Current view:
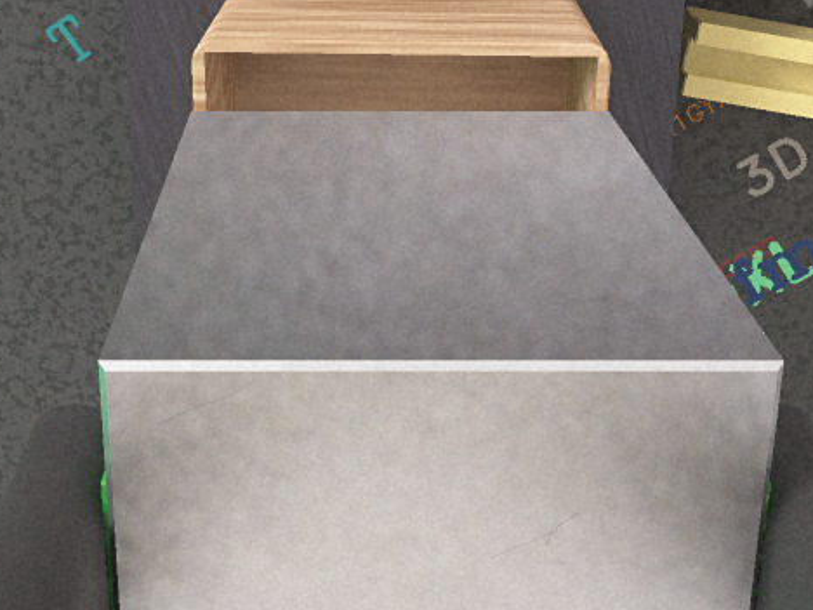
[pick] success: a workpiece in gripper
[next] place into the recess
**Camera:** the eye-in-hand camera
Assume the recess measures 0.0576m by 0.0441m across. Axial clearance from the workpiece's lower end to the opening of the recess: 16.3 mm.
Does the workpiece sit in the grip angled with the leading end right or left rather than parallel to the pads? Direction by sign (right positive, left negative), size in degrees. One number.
0

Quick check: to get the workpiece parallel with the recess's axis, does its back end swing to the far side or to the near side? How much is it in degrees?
0 deg

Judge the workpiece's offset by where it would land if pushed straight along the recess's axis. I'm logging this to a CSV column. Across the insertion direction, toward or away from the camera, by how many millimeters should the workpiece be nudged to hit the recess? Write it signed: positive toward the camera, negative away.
3

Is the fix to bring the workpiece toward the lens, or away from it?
Toward the lens, 3 mm.

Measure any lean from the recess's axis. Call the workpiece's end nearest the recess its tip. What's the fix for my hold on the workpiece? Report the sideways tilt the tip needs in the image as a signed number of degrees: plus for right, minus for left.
3°
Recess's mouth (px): (397, 195)
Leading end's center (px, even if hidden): (397, 255)
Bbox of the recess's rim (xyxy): [204, 51, 598, 331]
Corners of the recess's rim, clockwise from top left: (204, 51), (598, 56), (580, 331), (213, 322)
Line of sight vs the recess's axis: 21 deg
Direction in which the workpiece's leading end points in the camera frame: [0.00, -0.31, 0.95]
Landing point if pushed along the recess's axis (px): (397, 213)
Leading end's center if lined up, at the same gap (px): (396, 236)
